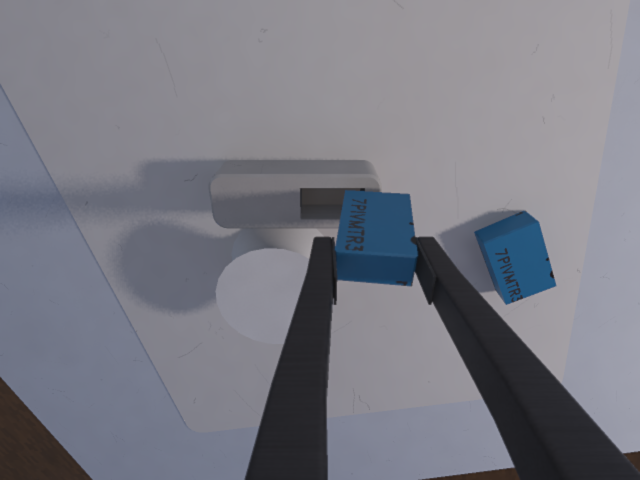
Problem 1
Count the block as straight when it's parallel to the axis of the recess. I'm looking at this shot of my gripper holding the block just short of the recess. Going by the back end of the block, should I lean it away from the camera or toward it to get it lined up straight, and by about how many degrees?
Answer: Toward the camera, 4.9°
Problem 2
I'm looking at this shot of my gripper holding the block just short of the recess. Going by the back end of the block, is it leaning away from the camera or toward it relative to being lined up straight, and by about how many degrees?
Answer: Away from the camera, 4.9°
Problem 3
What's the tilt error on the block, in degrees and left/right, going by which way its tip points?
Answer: 9.3° right
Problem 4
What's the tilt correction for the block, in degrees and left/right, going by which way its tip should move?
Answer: 9.3° left
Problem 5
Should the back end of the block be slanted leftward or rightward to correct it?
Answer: It should be slanted rightward.
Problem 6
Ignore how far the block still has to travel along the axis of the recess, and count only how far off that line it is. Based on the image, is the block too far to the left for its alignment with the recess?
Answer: No
